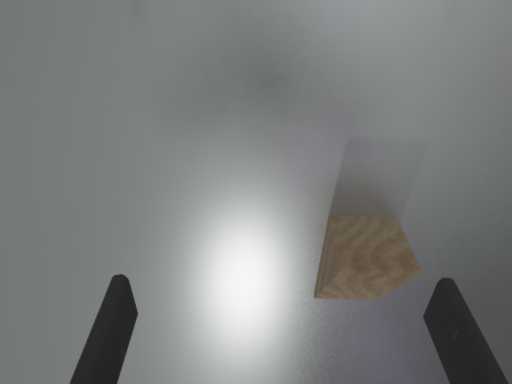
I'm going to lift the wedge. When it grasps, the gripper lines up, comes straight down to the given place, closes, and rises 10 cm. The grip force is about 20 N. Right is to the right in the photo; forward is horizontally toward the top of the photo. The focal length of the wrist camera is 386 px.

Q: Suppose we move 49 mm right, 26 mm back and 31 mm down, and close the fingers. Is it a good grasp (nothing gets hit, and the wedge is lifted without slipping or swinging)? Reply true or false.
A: true

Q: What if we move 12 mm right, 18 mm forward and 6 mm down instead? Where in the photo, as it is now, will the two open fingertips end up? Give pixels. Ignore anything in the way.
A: [169, 239] and [477, 242]

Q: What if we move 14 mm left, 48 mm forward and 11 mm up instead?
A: [15, 190] and [439, 194]

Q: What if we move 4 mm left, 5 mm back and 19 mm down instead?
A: [139, 261] and [394, 264]
